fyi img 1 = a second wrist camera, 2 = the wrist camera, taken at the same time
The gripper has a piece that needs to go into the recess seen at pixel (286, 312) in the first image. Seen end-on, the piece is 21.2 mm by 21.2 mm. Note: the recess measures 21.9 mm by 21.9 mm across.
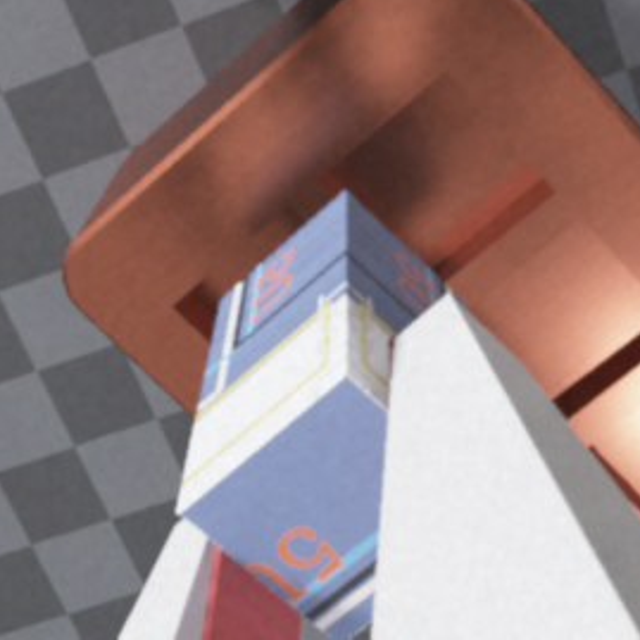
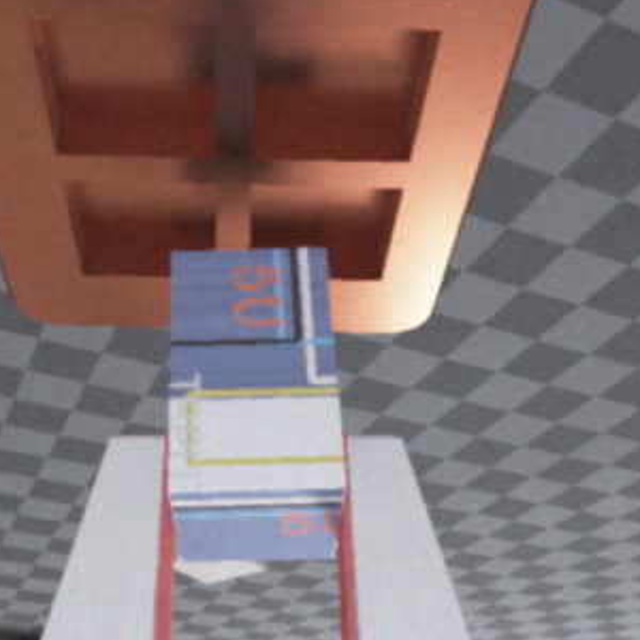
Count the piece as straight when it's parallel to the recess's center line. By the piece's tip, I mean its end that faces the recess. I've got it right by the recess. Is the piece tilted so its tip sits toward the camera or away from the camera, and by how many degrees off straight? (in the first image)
Tip toward the camera, 4°
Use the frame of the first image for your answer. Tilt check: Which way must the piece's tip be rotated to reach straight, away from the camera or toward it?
The tip must be rotated 4° away from the camera.
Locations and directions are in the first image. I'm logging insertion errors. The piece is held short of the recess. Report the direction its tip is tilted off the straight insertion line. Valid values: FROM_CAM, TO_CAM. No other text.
TO_CAM
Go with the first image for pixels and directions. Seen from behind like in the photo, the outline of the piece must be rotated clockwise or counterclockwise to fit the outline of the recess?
clockwise
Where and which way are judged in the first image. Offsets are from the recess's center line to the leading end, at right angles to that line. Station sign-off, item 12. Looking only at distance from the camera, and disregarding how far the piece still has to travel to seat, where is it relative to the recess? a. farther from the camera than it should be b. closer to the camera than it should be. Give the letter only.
b
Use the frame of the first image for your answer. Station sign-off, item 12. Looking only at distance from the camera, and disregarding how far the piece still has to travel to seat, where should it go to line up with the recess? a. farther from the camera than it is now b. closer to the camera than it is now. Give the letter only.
a
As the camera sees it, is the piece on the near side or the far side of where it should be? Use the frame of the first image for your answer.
the near side
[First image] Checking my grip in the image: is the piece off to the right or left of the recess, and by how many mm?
Right, 7 mm
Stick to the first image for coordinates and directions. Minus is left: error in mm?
7 mm
